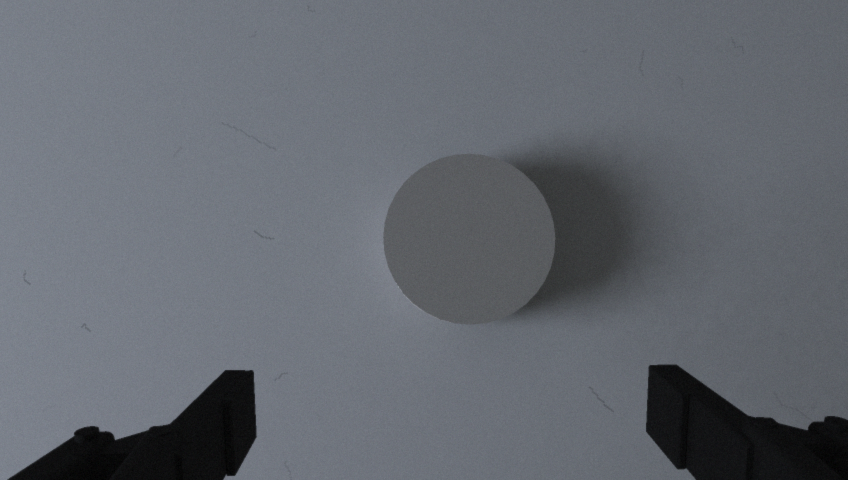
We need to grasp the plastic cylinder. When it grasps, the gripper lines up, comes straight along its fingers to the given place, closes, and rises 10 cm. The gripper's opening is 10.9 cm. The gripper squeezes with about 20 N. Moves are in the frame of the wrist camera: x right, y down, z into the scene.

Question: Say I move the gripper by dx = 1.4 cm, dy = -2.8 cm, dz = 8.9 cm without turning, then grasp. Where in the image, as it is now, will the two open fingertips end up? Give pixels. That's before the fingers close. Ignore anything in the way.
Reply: (345, 281) and (604, 278)

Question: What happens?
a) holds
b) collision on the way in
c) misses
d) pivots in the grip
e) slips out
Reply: a

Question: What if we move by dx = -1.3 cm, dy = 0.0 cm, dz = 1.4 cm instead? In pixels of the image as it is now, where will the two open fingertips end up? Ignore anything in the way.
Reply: (224, 391) and (587, 386)

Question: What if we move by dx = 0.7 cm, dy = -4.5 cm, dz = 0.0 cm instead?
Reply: (279, 242) and (670, 238)

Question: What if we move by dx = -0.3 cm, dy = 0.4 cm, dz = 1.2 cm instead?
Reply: (257, 404) and (622, 399)

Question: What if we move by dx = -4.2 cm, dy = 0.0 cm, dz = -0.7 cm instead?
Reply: (90, 410) and (499, 405)

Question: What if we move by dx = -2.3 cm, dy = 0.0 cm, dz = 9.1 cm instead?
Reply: (257, 347) and (515, 344)

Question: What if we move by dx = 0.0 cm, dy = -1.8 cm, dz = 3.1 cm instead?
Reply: (280, 324) and (613, 320)

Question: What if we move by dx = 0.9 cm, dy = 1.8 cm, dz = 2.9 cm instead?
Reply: (307, 434) and (643, 430)

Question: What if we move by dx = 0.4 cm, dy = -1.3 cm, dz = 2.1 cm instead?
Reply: (285, 343) and (634, 339)
